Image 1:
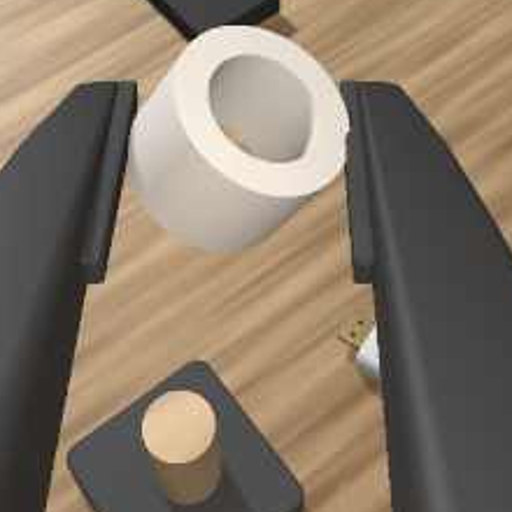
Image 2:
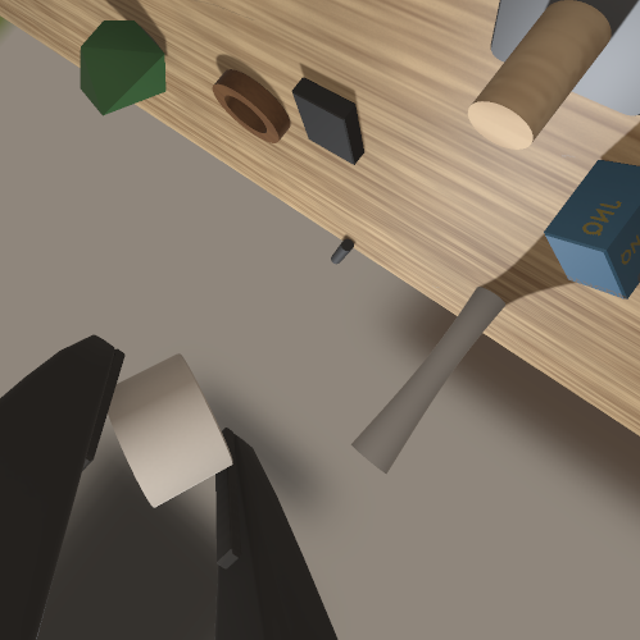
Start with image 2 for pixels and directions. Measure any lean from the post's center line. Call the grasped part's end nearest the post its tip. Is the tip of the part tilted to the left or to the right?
The tip is tilted to the right.

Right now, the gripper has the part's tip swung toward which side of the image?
Right

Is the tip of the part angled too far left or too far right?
Too far right

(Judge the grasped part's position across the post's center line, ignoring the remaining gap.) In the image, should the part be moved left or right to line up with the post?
Right

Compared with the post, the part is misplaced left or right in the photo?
Left

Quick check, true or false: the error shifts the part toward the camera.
False

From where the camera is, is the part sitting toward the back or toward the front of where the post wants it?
back

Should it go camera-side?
Yes.

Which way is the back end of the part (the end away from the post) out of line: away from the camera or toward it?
Toward it
